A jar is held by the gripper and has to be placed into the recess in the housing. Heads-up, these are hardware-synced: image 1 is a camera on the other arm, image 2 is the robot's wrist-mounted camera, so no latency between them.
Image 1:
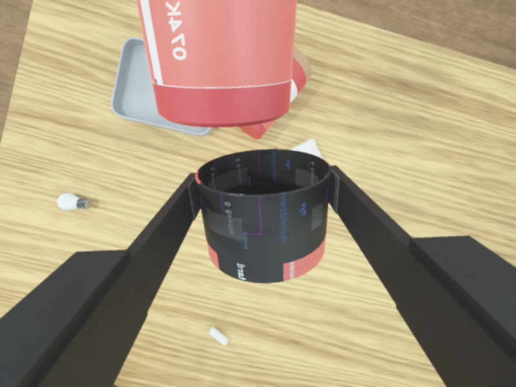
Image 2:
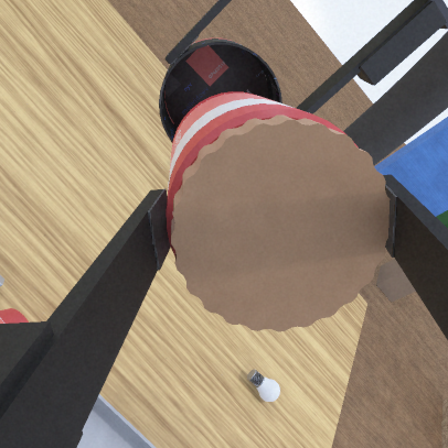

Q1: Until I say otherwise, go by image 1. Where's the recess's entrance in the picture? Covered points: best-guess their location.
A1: [262, 166]
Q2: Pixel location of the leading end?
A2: [225, 110]
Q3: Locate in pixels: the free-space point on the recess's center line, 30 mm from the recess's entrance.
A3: [258, 105]
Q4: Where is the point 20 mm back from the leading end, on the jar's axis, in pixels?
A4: [222, 66]
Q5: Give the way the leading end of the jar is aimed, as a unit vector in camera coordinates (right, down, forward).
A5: [0.01, 0.86, 0.51]
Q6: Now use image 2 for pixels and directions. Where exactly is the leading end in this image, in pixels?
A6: [235, 156]
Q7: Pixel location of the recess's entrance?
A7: [221, 108]
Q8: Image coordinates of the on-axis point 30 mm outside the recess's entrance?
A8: [226, 120]
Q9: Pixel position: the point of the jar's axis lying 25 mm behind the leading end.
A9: [241, 166]
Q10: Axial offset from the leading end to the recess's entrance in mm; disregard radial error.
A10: 27.3 mm
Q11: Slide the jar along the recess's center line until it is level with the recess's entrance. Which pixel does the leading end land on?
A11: [230, 142]
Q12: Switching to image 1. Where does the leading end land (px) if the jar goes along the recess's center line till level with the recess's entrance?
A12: [230, 162]
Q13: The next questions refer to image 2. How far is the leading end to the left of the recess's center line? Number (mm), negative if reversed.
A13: -4.2
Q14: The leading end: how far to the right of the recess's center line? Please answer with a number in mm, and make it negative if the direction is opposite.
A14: 4.2
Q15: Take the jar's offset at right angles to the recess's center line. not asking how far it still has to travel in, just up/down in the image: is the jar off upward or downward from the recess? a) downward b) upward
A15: a
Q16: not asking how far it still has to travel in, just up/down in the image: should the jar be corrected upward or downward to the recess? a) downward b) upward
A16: b
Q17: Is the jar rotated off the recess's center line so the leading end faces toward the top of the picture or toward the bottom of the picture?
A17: Down
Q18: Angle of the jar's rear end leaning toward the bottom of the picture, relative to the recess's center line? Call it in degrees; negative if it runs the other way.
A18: -6
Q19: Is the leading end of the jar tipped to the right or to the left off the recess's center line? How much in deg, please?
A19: 1 deg left
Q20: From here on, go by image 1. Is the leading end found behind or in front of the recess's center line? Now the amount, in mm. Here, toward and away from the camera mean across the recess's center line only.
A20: 11.1 mm behind
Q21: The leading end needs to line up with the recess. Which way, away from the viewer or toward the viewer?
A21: Toward
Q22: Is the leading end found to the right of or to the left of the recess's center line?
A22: Left
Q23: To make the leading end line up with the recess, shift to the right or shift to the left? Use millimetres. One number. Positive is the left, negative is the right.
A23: -16.4
